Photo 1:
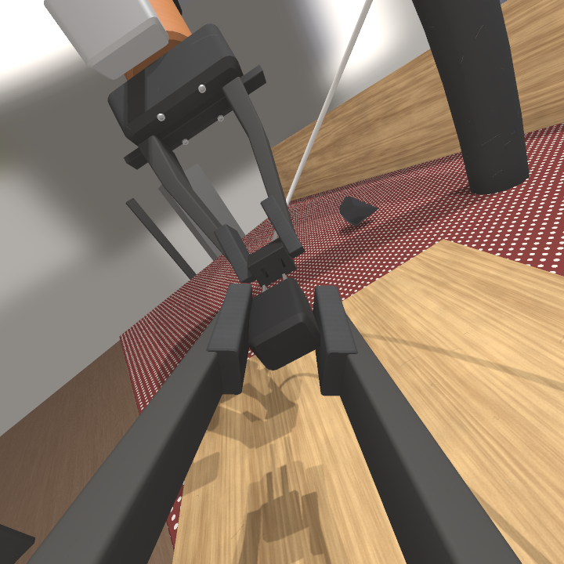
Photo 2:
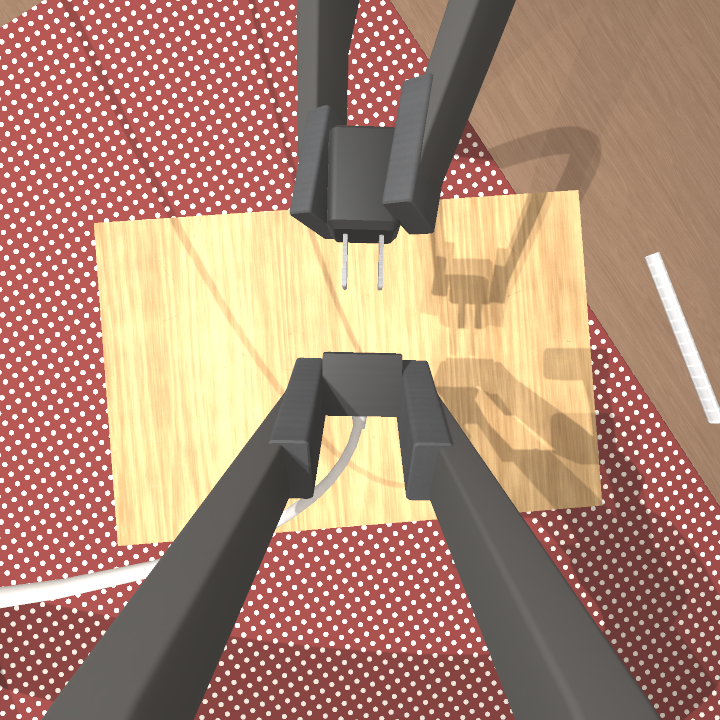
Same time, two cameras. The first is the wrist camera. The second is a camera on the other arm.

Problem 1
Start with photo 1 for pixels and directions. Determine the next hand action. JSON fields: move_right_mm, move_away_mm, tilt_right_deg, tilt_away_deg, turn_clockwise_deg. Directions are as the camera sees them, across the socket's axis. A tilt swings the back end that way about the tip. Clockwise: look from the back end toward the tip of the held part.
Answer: {"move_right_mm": 0.0, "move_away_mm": 0.0, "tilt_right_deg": 0, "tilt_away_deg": 0, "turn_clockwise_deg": 0}

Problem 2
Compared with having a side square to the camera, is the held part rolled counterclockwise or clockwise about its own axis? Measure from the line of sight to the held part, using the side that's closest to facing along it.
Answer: counterclockwise

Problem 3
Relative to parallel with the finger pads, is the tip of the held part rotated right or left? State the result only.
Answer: left

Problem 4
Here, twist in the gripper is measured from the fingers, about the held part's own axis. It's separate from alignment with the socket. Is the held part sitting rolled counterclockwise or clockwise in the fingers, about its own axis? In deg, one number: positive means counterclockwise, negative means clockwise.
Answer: 31.3
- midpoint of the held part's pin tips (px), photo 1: x=276, y=283
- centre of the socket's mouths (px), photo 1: x=273, y=268
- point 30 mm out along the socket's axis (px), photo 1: x=277, y=289
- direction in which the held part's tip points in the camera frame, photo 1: [-0.12, -0.41, 0.90]
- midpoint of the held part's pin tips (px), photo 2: x=362, y=288
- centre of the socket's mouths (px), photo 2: x=360, y=352
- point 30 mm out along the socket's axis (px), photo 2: x=362, y=268
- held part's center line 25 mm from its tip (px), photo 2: x=363, y=218
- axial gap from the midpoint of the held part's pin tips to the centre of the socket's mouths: 22.7 mm
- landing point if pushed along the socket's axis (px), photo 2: x=360, y=352
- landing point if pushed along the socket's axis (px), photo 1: x=273, y=268
